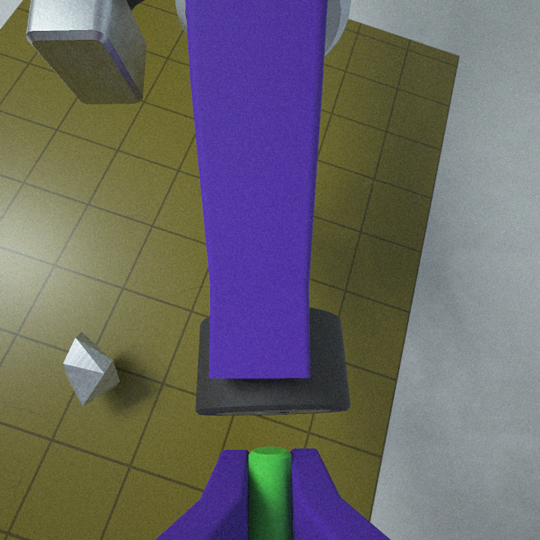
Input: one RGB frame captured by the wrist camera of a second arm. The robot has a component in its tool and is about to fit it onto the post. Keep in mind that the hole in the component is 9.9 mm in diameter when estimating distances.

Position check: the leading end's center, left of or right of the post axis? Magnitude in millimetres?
1 mm right
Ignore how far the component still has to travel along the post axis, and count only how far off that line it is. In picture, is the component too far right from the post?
Yes
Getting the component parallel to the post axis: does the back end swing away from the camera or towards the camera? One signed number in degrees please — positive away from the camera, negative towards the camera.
-9
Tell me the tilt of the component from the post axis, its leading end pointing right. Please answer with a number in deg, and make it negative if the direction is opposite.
+1
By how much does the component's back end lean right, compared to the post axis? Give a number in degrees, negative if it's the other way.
-1
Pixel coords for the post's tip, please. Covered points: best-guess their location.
[269, 450]
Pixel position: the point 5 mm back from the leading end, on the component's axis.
[272, 390]
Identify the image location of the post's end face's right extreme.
[287, 450]
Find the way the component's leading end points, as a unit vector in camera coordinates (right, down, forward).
[0.03, 0.91, -0.41]
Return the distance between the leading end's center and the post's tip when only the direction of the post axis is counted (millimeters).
7
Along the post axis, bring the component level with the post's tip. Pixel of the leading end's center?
[273, 447]
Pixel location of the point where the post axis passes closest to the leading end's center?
[269, 414]
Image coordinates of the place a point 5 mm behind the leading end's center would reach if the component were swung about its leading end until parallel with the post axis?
[272, 390]
